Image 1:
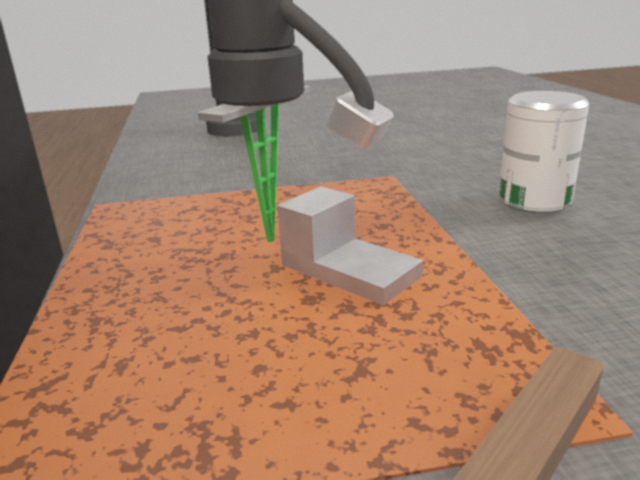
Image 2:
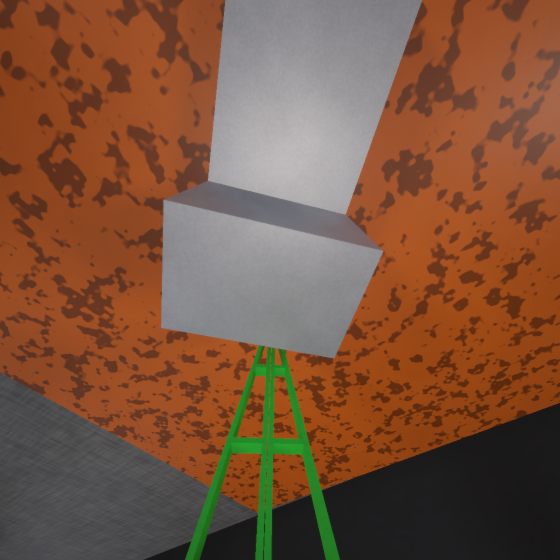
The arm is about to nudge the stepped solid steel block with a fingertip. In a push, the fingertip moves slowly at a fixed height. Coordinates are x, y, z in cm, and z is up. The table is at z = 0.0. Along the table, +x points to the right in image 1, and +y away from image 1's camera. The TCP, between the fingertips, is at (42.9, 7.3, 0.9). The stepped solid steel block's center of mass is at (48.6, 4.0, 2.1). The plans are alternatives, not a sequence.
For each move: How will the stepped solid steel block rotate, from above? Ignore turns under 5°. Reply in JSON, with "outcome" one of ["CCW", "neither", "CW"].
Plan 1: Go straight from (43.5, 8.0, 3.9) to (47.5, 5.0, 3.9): {"outcome": "neither"}
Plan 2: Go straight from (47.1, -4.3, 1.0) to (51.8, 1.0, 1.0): {"outcome": "CCW"}
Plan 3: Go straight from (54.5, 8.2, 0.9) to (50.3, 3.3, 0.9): {"outcome": "CW"}
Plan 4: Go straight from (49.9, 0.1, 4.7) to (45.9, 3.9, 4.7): {"outcome": "CW"}
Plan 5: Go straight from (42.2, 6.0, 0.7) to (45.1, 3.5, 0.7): {"outcome": "CCW"}
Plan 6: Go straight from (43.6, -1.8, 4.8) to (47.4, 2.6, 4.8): {"outcome": "neither"}
